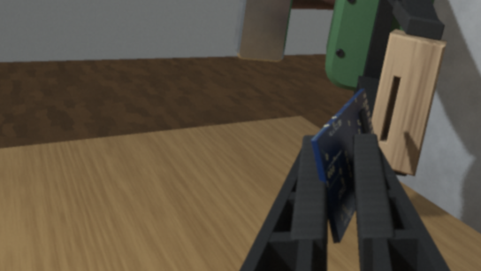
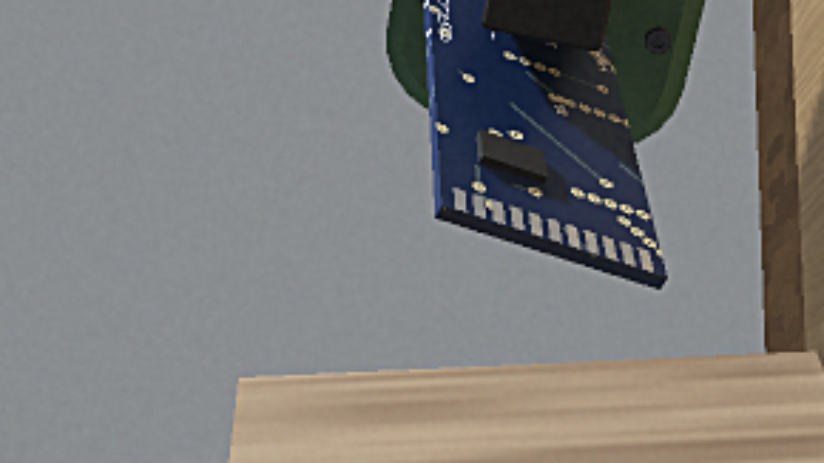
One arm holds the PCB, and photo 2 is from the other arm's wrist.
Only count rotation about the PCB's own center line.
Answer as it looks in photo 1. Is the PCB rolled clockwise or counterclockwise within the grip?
Counterclockwise

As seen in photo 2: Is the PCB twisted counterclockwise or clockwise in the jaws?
Clockwise

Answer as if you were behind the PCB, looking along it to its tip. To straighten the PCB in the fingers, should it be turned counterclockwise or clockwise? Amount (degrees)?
Clockwise, 11.0°

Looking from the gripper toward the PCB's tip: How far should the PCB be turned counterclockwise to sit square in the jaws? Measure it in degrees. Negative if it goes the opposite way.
-11.0
